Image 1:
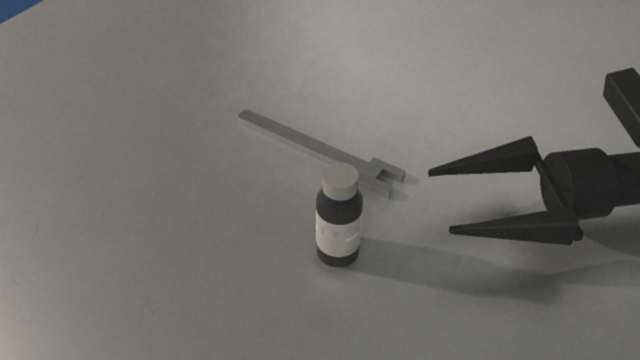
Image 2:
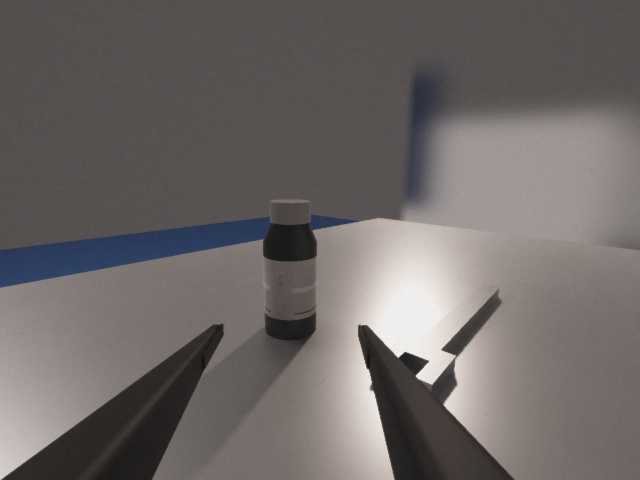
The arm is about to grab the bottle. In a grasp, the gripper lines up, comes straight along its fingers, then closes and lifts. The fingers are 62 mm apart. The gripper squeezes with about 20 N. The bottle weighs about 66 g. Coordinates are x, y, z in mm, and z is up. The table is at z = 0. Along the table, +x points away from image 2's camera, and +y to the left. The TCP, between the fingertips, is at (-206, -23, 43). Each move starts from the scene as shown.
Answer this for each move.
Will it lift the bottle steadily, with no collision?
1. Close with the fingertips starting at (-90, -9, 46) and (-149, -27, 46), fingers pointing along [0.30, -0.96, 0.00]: Yes
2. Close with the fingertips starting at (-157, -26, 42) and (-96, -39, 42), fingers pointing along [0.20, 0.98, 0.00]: No
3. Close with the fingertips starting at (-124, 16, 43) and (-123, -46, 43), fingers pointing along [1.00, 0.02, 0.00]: Yes
